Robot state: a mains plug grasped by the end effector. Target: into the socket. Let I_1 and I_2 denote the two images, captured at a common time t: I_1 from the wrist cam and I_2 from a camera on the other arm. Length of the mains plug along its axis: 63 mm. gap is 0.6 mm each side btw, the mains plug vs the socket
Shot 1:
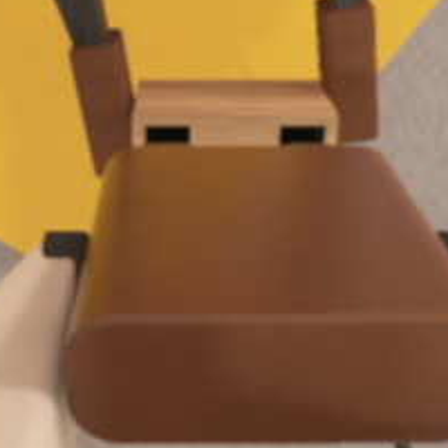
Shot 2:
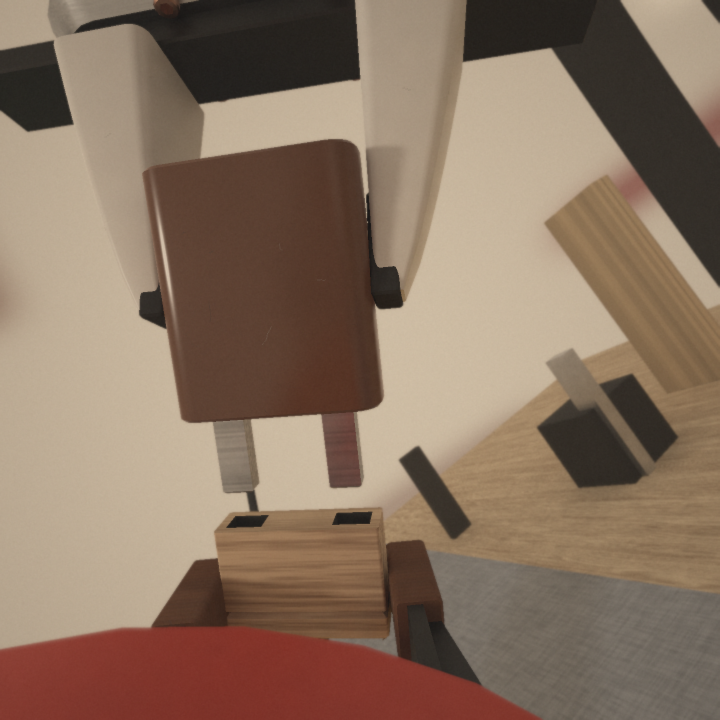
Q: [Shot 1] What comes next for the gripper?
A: It's lined up and straight, so guide it straight in.
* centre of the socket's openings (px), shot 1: (234, 141)
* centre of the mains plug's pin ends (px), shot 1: (239, 155)
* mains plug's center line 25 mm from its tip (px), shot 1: (251, 218)
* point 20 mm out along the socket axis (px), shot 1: (242, 185)
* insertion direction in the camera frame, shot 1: [0.00, -0.47, 0.88]
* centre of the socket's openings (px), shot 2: (299, 519)
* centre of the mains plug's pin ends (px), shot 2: (293, 487)
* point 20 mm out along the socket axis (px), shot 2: (287, 424)
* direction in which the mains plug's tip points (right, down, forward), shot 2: [0.10, 0.98, 0.14]
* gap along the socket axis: 7.0 mm
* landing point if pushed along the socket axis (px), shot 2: (297, 519)
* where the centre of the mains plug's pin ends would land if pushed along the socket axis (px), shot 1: (236, 141)
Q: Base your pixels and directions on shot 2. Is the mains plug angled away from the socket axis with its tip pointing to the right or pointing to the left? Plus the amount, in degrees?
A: 0.4° right
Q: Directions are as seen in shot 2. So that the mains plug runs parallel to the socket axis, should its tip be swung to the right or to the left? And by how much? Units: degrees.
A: 0.4° left
